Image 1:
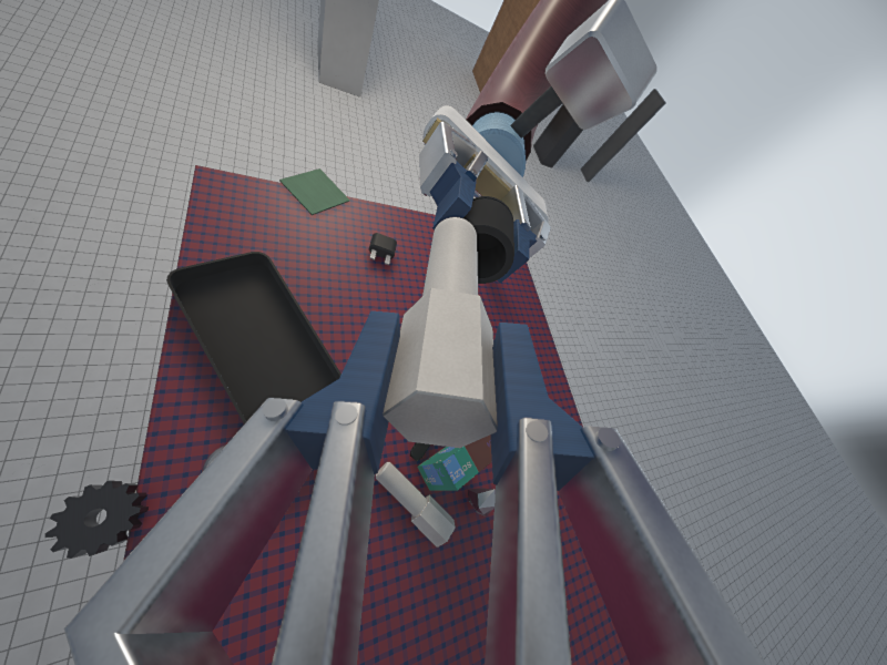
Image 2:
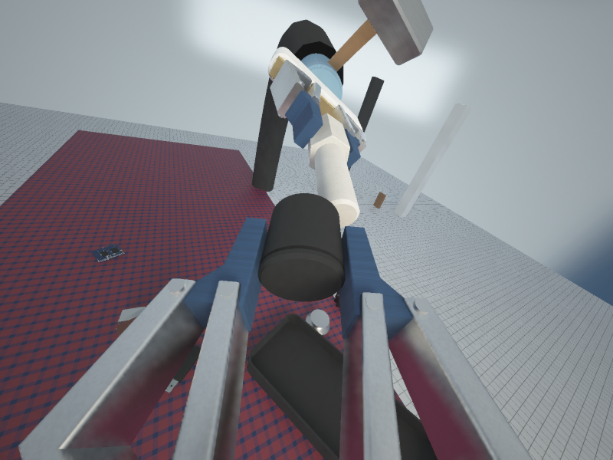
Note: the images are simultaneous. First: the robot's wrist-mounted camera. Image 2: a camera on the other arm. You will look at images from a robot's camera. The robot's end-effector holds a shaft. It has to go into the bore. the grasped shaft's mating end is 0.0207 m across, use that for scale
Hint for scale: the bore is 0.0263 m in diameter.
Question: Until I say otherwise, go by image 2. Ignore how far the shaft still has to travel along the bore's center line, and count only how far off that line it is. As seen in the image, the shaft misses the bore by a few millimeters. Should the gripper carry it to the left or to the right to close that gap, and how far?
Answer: To the left, 17.5 mm

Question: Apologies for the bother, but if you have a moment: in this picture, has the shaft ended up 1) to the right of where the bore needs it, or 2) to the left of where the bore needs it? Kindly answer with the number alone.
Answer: 1

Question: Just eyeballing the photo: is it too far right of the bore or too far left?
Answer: It's too far right.

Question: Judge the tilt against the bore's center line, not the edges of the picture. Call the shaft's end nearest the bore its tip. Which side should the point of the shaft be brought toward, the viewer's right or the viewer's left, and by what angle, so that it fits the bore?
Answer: The viewer's left, 3.9°

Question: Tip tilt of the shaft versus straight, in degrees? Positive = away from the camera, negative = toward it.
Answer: +3.3°

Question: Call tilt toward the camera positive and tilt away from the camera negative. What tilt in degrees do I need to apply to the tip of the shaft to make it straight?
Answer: +3.3°
